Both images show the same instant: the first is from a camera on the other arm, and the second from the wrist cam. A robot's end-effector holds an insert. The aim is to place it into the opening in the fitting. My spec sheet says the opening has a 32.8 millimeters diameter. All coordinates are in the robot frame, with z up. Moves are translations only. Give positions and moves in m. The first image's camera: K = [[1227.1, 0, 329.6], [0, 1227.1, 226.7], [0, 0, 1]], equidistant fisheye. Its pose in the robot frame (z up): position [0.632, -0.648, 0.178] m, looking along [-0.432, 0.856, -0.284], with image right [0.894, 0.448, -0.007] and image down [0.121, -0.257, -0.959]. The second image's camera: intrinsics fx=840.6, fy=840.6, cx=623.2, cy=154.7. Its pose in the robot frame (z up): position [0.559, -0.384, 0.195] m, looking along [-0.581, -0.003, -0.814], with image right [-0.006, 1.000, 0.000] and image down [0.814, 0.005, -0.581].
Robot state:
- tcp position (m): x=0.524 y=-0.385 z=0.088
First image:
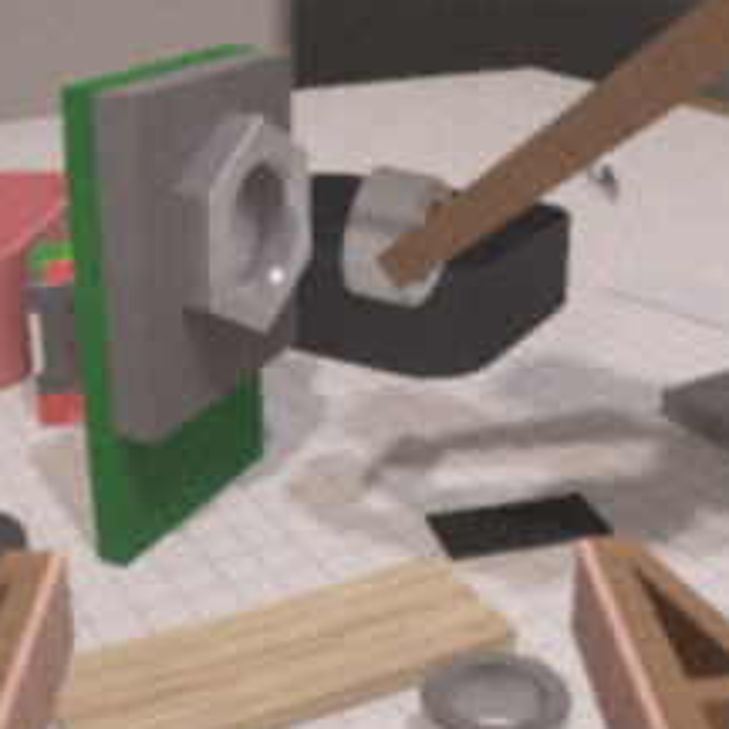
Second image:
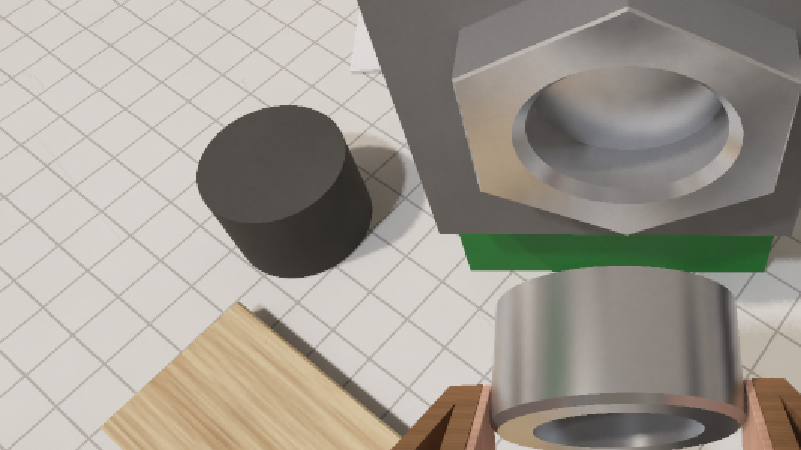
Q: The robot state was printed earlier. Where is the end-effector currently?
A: x=0.524 y=-0.385 z=0.088
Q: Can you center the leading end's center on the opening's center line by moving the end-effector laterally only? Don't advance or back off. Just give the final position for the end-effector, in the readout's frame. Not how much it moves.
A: x=0.524 y=-0.384 z=0.084
